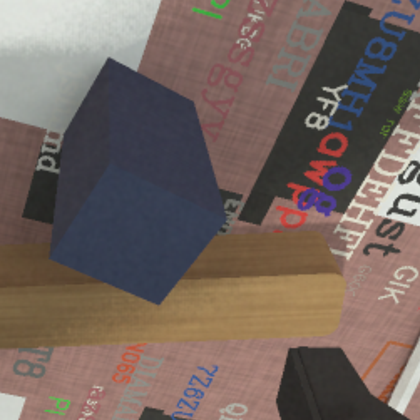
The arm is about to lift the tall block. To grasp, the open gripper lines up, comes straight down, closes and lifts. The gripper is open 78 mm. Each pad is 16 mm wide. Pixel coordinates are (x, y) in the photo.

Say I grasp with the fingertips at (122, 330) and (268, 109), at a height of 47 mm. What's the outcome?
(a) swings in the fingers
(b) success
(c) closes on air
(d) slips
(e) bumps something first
b
